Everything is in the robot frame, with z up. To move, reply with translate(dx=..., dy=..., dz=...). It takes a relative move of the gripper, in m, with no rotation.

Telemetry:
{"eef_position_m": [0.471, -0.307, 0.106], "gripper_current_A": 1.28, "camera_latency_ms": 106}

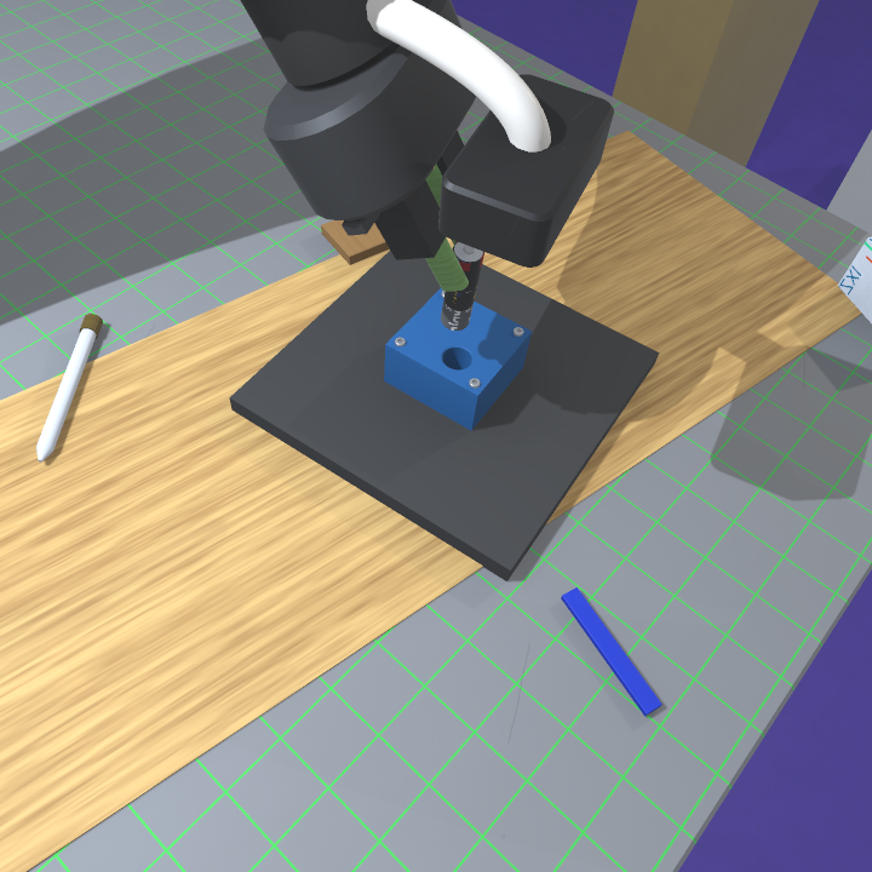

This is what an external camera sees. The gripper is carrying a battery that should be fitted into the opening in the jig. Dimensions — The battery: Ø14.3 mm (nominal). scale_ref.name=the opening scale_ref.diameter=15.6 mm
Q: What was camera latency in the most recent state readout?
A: 106 ms
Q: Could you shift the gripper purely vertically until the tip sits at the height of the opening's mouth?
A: translate(dx=0.000, dy=0.000, dz=-0.028)
